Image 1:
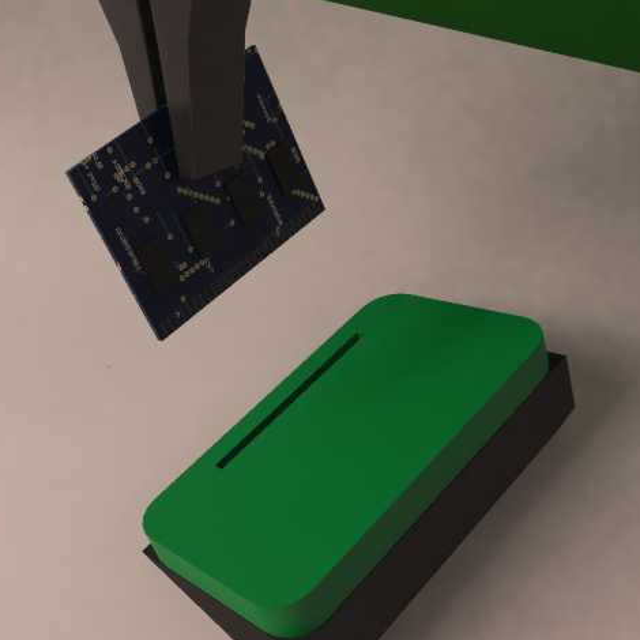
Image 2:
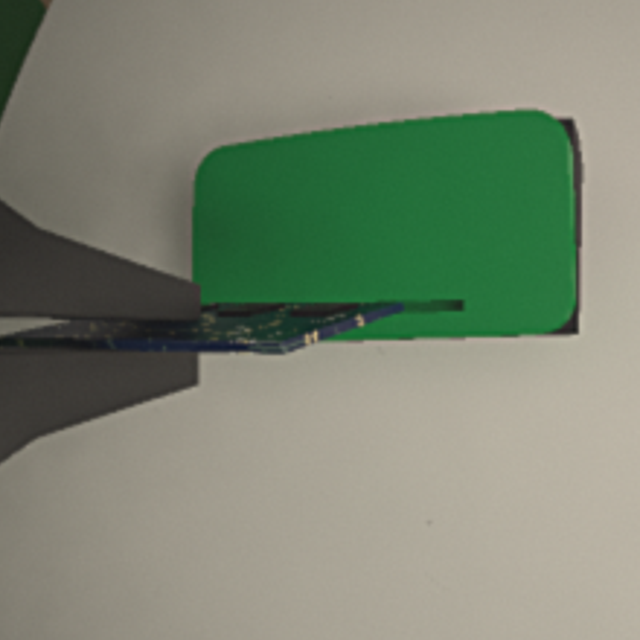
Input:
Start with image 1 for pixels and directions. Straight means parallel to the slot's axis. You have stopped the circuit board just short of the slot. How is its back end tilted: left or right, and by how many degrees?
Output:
Left, 4°

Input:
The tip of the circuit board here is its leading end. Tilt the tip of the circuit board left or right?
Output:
Left

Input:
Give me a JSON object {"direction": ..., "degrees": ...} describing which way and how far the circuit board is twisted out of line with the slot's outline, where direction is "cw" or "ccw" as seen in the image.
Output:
{"direction": "cw", "degrees": 2}

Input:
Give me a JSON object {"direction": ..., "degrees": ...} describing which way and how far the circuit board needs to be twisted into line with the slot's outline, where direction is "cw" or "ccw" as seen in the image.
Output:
{"direction": "ccw", "degrees": 2}

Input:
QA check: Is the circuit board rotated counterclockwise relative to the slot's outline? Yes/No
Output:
No

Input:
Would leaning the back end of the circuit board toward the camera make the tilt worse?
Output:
No

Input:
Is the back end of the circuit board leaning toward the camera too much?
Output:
No
